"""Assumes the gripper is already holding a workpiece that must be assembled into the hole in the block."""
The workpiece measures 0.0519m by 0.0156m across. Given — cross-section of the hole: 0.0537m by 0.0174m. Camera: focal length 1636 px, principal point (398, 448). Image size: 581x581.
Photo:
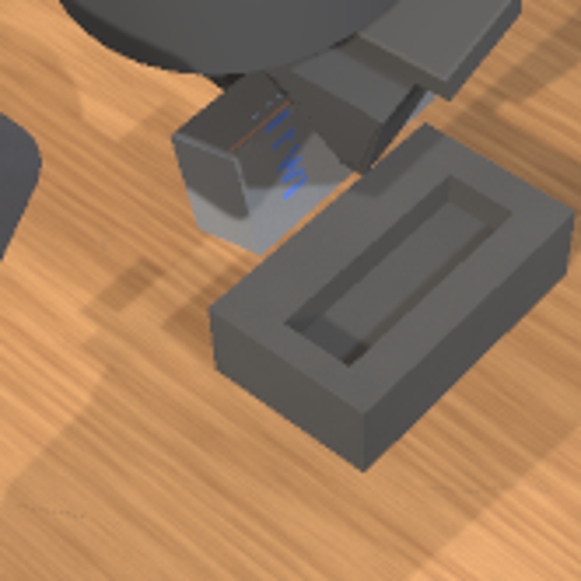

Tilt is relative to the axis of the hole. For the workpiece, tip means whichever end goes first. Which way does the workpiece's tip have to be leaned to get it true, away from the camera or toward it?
Away

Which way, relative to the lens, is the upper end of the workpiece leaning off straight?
Away from the lens

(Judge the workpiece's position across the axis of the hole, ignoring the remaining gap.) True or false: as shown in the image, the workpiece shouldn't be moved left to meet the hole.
True

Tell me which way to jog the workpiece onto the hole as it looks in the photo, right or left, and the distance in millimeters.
Right, 15.9 millimeters

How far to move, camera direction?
3.0 mm away from the camera.

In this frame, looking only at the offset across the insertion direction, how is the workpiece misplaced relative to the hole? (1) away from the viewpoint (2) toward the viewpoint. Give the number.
2

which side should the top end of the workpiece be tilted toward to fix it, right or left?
right

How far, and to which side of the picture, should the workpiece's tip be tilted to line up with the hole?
9.2° to the left

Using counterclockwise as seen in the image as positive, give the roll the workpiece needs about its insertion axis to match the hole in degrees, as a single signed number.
-1.8

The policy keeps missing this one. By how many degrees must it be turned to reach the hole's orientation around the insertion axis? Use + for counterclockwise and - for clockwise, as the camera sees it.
-1.8°

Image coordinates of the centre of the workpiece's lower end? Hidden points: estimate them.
(321, 165)

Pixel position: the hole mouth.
(402, 266)

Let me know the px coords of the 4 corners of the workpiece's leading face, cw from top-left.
(206, 231), (374, 84), (429, 103), (261, 255)

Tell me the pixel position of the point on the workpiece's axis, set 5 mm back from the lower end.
(316, 144)

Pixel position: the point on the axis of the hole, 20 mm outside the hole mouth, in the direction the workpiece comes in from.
(403, 198)

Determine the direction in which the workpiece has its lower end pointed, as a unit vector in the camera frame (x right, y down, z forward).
[0.15, 0.67, 0.73]

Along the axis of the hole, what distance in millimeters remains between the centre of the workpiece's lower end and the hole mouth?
32.1 mm

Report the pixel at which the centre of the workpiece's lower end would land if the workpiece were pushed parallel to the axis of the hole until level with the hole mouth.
(324, 277)
